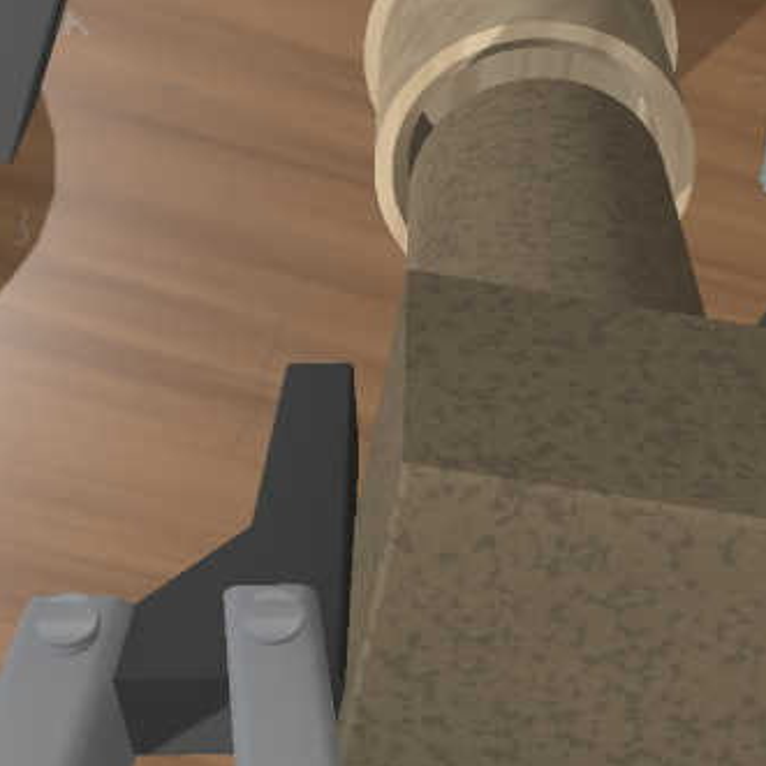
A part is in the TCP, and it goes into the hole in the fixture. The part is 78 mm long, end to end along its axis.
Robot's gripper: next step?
It's lined up and straight, so guide it straight in.

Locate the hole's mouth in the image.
(534, 171)

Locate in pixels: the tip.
(536, 189)

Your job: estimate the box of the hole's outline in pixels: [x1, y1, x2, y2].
[407, 54, 661, 279]

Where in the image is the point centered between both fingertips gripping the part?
(557, 400)

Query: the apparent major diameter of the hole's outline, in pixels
254

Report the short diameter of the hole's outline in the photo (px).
223

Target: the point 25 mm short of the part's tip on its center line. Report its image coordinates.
(550, 306)

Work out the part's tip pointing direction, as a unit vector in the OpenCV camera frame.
[0.03, -0.52, 0.85]

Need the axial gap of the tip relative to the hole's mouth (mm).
3.9

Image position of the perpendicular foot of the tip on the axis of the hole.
(536, 188)

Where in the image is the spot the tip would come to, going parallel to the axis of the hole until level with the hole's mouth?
(534, 172)
